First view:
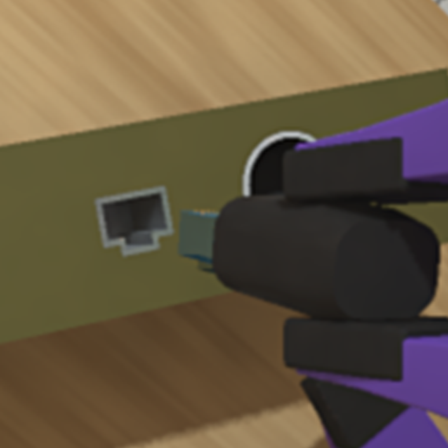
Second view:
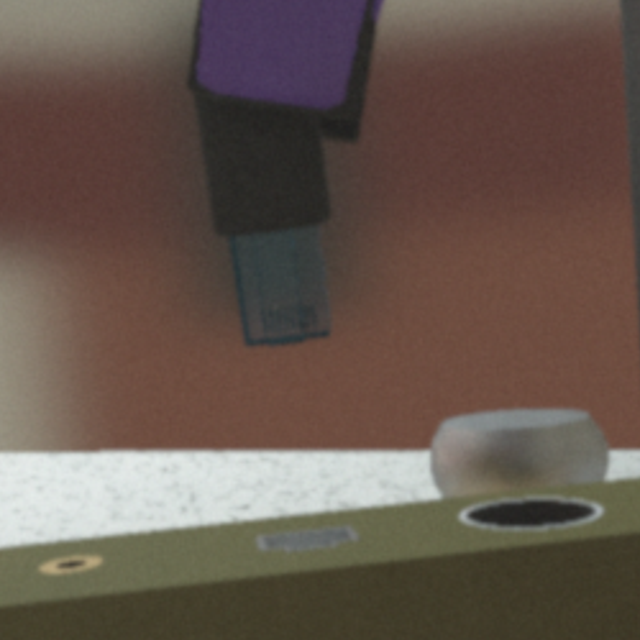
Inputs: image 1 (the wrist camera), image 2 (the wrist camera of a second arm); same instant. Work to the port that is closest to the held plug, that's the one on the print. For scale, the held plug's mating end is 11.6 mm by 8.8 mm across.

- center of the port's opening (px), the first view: (134, 216)
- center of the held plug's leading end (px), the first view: (213, 233)
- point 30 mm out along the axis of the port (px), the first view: (215, 207)
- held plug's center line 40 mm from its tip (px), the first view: (377, 267)
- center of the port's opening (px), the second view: (306, 538)
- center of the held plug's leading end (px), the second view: (289, 338)
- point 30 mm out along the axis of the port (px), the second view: (288, 327)
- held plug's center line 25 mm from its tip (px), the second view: (263, 152)
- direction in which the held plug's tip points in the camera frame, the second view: [0.14, 0.97, 0.19]
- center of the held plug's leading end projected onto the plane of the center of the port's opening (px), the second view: (307, 544)
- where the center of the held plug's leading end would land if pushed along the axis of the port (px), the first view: (136, 237)
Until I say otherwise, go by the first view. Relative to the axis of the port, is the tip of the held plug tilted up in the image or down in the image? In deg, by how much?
up, 7°
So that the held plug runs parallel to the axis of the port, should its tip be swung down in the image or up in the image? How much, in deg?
down, 7°
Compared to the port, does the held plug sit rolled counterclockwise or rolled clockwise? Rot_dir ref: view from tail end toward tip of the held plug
clockwise
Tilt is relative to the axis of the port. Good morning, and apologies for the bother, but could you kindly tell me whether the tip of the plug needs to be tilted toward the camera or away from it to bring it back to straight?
Toward
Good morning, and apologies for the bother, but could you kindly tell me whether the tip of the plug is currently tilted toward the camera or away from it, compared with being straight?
Away
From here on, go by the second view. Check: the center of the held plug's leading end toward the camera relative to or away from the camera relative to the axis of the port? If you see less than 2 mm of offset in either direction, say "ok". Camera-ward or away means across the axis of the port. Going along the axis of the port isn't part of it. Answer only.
toward
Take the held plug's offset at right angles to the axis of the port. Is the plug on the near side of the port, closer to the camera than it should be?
Yes
